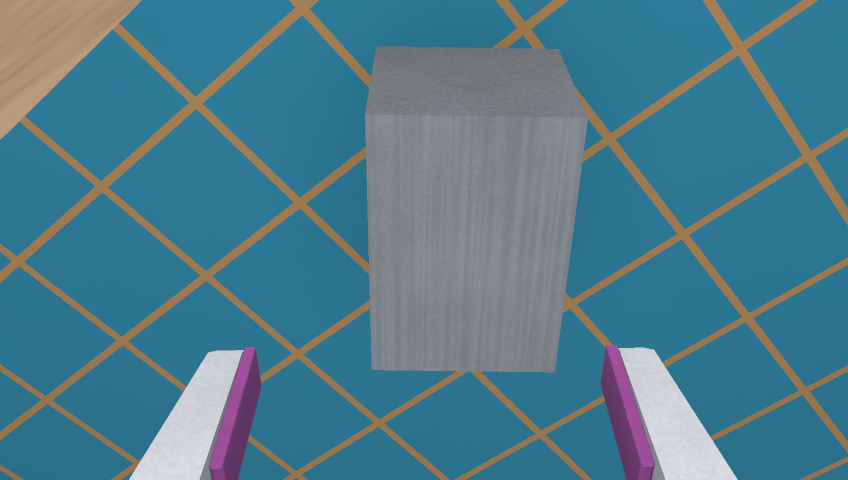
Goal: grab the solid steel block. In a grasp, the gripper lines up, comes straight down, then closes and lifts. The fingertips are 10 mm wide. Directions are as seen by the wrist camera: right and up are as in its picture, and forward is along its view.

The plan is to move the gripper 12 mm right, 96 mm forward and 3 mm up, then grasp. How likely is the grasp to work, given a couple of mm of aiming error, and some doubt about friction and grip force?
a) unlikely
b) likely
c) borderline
a
